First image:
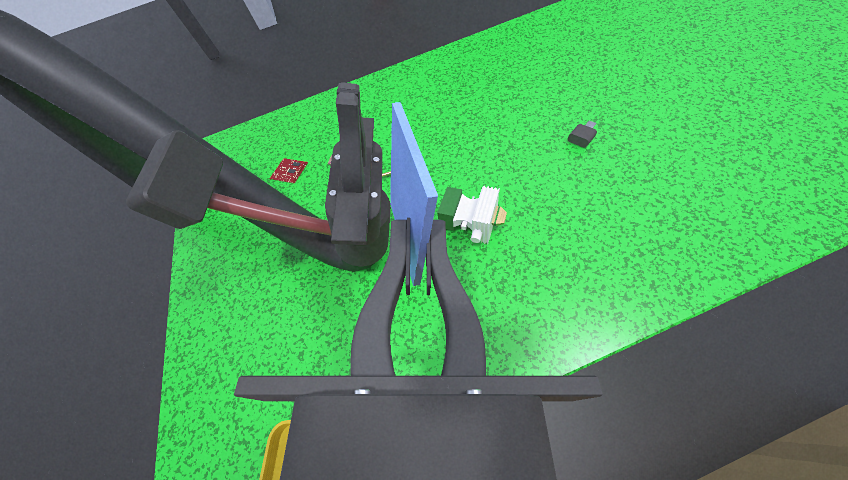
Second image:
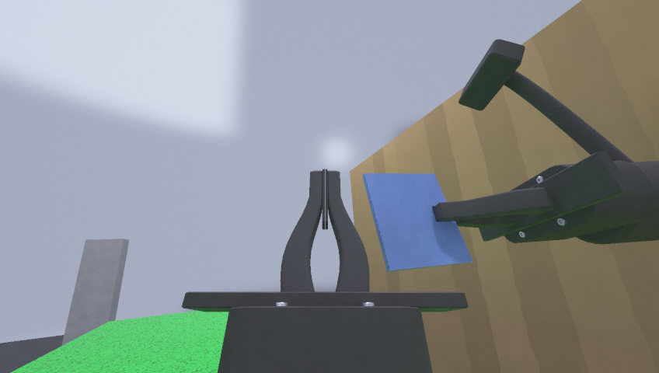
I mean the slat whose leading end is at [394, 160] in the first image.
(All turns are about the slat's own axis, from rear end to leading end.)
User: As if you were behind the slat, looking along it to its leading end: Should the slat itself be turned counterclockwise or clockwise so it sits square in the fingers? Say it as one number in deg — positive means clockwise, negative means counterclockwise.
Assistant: -5
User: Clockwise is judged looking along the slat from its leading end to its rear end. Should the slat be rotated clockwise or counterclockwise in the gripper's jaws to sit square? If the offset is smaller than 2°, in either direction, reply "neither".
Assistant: Clockwise
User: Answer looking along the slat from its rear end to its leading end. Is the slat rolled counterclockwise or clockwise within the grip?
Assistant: Clockwise
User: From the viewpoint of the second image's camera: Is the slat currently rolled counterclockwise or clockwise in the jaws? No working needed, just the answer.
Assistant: Counterclockwise
